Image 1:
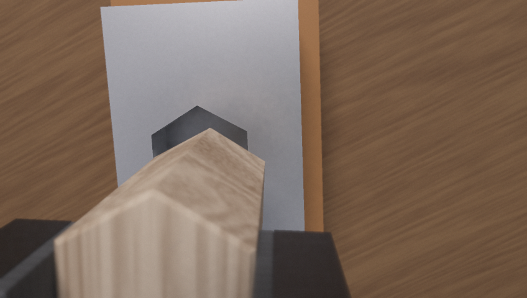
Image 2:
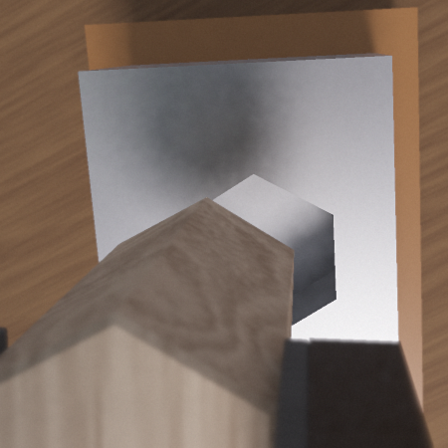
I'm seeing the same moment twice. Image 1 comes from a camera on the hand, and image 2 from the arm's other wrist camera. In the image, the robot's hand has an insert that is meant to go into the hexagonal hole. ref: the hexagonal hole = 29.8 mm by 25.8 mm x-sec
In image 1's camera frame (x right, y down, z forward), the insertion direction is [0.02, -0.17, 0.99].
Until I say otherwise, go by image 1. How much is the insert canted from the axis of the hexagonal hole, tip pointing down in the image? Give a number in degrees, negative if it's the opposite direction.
-1

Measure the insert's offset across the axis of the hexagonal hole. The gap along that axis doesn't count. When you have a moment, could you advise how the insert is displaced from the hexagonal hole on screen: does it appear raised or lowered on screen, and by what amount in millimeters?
Lowered, 1.9 mm

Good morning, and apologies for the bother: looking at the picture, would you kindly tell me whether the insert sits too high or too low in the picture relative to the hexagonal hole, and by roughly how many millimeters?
Too low, by 1.9 mm

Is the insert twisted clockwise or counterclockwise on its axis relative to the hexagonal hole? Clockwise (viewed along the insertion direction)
clockwise

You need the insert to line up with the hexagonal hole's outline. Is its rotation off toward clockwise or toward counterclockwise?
It's off toward clockwise.

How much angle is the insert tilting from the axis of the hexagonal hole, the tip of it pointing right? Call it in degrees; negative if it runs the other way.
0
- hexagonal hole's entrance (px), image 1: x=200, y=160
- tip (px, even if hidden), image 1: x=209, y=188
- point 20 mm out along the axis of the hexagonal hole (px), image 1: x=187, y=177
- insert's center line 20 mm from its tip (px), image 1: x=194, y=220
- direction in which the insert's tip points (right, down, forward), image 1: [0.03, -0.19, 0.98]
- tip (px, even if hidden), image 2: x=206, y=293
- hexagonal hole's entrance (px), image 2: x=258, y=260
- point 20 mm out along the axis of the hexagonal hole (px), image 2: x=248, y=300
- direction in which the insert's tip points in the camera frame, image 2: [0.03, -0.19, 0.98]
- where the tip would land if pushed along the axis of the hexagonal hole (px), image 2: x=226, y=249
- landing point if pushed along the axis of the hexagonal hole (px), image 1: x=221, y=167
